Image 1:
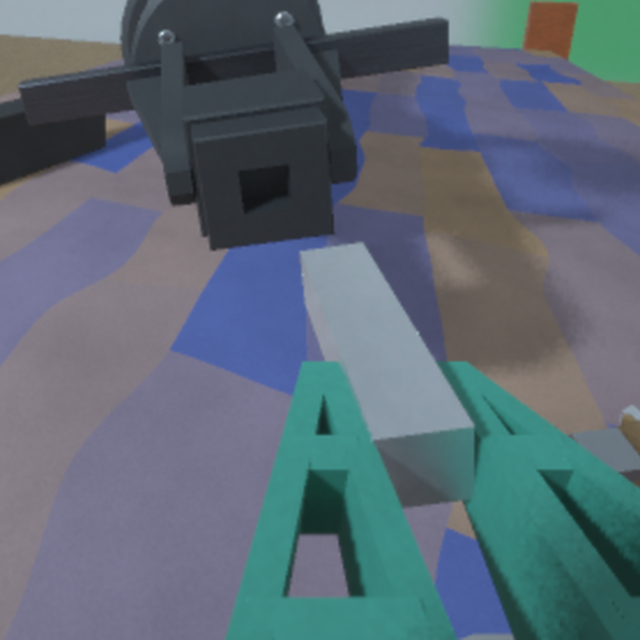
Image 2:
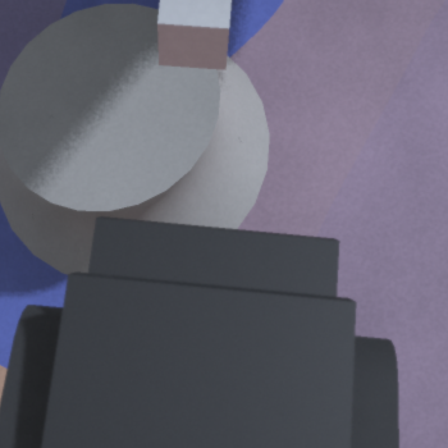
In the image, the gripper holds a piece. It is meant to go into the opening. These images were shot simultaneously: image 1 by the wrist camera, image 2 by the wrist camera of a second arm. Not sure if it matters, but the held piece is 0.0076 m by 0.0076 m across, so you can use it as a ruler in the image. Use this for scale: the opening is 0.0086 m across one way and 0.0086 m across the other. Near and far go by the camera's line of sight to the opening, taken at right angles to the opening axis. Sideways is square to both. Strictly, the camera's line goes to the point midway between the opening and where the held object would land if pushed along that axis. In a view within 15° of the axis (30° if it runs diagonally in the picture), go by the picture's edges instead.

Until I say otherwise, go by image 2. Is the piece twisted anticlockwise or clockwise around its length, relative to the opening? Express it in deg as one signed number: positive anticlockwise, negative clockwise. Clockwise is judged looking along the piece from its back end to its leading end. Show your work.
Across its leading end, its midline runs from (158, 45) to (227, 50)
Matched to the opening, that would run from (158, 45) to (227, 50)
So it's rolled about 0°
Answer: 0
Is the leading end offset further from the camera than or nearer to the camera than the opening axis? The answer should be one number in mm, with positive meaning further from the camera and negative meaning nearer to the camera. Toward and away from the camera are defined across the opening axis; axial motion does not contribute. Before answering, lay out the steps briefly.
Image 2: leading end at (192, 47), opening at (212, 276)
Image 1: leading end at (333, 273), opening at (266, 189)
Let g be the gap along the axis, d the offset away from image 2's camera, and s the offset to the right in image 2
s ≈ -4.6 mm
In image 2 it looks 24.4 mm out along the axis: 0.91 g - 0.42 d - 0.01 s = 24.4
In image 1 it looks 11.7 mm out along the axis: 0.52 g + 0.85 d - 0.1 s = 11.7
Solving: g = 25.6 mm, d = -2.5 mm
Answer: -2.5
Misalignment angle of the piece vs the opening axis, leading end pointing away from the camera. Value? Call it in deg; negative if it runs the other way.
3
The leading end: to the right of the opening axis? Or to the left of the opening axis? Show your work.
Leading end at (192, 47), opening at (212, 276)
Gap along the axis ≈ 25.6 mm
Pushed straight in, it lands at (168, 260)
Its miss has a component of 46.0 px to the left
Scale that way ≈ 9.93 px/mm
Offset = 46.0 / 9.93 = 4.6 mm
Answer: left
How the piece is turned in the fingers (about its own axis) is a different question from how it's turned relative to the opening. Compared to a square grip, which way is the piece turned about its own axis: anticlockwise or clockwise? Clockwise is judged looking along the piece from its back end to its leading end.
anticlockwise
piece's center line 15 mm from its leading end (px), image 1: (379, 373)
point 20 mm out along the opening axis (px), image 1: (288, 266)
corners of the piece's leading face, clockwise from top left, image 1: (299, 251), (362, 242), (365, 295), (305, 303)
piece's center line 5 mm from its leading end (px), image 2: (196, 8)
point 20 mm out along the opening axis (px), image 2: (229, 110)
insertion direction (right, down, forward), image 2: [-0.10, 0.93, -0.35]
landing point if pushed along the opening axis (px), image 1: (291, 171)
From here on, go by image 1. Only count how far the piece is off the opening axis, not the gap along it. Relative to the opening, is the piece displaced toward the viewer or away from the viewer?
Toward the viewer
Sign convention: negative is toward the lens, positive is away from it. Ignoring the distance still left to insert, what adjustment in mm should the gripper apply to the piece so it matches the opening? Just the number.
1.8
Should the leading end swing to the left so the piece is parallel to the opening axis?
no
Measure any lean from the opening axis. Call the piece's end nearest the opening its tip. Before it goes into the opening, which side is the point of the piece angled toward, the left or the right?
It's angled toward the left.
